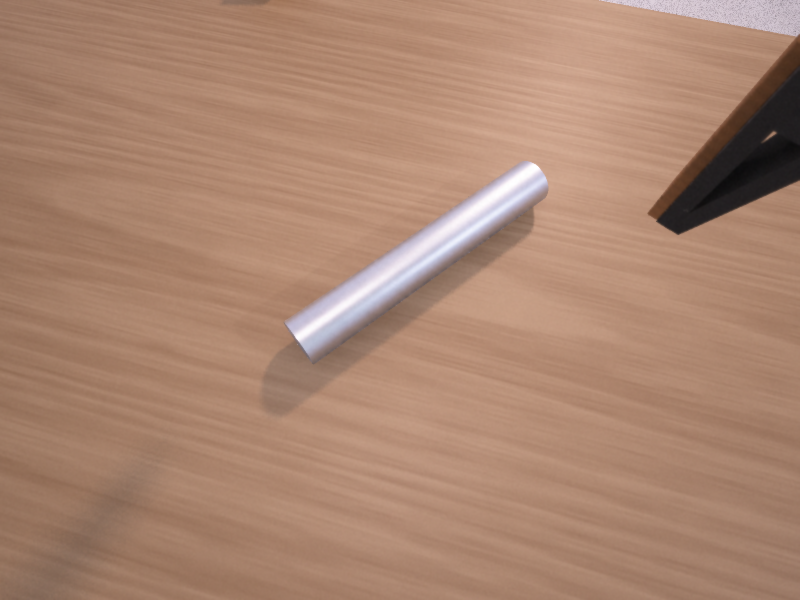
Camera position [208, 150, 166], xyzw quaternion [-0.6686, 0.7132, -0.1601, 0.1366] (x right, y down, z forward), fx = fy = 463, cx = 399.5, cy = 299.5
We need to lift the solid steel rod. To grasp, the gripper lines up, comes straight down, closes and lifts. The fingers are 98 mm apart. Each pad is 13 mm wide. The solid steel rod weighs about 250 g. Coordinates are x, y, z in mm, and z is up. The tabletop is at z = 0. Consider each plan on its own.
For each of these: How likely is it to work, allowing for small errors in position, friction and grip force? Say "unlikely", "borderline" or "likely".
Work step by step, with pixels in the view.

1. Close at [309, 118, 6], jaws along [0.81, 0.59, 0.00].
Open fingertips: [380, 158] and [544, 318]
Their height above the table: 6 mm
Way in: clear.
The fingers overlap it by 13 mm from their tips.
Width at the pads: 18 mm
Once gripped, the pads press on it head-on.
Weight: about 250 g
Center of mass: [424, 255], 18 mm horizontally from the middle of where it's gripped
The pads can hold that.
Answer: likely

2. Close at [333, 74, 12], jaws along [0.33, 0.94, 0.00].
Open fingertips: [440, 144] and [671, 196]
Their height above the table: 12 mm
Way in: clear.
The fingers overlap it by 6 mm from their tips.
They only catch its edge, so the first finger pushes it aside.
Answer: unlikely

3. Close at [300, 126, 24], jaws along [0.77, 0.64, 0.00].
Open fingertips: [352, 149] and [547, 316]
Their height above the table: 24 mm
Way in: clear.
Between the pads: nothing. They close 5 mm short of it.
Answer: unlikely

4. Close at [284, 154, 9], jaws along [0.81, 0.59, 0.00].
Open fingertips: [293, 205] and [456, 389]
Their height above the table: 9 mm
Way in: clear.
The fingers overlap it by 10 mm from their tips.
Width at the pads: 18 mm
Once gripped, the pads press on it about 5° from head-on.
Weight: about 250 g
Center of mass: [424, 255], 26 mm horizontally from the middle of where it's gripped
The pads can hold that.
Answer: likely

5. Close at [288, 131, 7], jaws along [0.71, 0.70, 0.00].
Open fingertips: [336, 208] and [532, 361]
Their height above the table: 7 mm
Way in: clear.
The fingers overlap it by 12 mm from their tips.
Width at the pads: 19 mm
Once gripped, the pads press on it head-on.
Weight: about 250 g
Center of mass: [424, 255], 6 mm horizontally from the middle of where it's gripped
The pads can hold that.
Answer: likely

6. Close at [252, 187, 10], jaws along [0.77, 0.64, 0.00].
Open fingertips: [193, 282] and [372, 487]
Their height above the table: 10 mm
Way in: clear.
Between the pads: nothing. They close 6 mm to the side of it.
Answer: unlikely
